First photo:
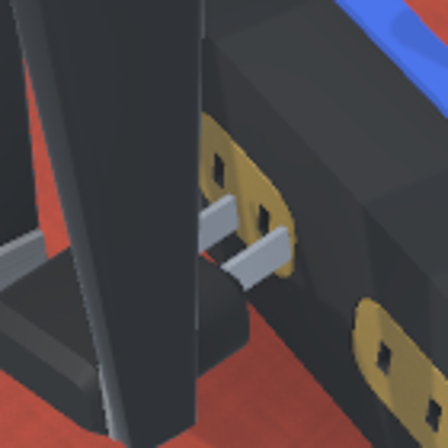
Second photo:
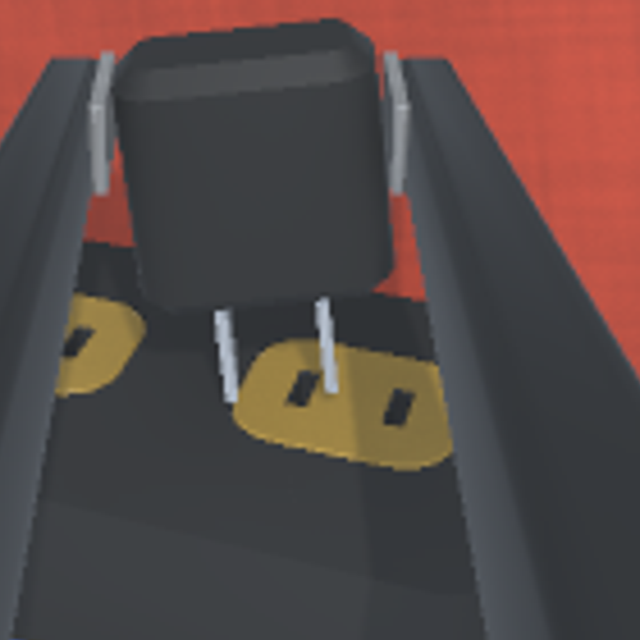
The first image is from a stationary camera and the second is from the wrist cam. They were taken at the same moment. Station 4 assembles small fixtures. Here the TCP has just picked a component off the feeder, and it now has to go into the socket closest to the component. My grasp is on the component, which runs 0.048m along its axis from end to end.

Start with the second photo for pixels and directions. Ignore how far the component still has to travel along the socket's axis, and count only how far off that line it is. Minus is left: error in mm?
-9 mm

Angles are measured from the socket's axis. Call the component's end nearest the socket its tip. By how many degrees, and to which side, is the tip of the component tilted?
7.3° to the right

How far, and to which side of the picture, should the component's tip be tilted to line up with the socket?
7.3° to the left

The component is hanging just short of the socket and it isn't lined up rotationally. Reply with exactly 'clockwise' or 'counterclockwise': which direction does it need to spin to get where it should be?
clockwise

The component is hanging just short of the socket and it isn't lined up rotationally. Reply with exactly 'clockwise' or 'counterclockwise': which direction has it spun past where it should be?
counterclockwise

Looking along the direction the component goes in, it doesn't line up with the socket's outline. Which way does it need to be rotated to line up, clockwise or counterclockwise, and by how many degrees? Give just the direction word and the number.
clockwise 17.4

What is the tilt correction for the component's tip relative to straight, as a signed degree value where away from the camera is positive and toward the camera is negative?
-2.1°

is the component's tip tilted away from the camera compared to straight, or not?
yes
